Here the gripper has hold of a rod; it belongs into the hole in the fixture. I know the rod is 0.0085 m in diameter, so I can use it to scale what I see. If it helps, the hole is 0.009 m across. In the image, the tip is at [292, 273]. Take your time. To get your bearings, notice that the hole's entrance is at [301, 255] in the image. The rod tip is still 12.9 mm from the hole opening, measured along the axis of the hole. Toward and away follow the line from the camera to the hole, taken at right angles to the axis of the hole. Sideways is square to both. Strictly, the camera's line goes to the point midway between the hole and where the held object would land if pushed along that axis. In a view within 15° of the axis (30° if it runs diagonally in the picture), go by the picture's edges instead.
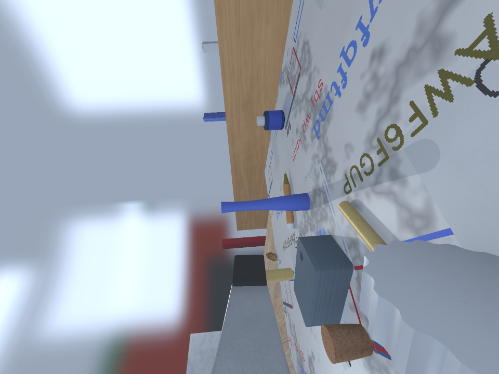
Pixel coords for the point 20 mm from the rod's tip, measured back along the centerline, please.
[269, 276]
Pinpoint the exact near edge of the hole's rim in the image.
[302, 255]
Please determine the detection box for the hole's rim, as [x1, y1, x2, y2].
[299, 250, 303, 261]
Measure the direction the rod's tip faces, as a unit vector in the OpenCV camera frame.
[0.92, 0.08, 0.38]
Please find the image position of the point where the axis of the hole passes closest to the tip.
[286, 256]
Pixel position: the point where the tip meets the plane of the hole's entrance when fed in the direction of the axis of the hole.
[308, 272]
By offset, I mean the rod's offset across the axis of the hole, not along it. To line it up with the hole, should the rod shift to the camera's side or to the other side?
the other side
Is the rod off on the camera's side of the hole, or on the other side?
the camera's side
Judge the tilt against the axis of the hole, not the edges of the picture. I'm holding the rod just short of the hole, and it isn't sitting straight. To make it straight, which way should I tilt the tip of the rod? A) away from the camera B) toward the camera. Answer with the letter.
B
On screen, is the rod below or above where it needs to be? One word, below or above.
below
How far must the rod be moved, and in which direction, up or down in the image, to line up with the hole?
12.9 mm up
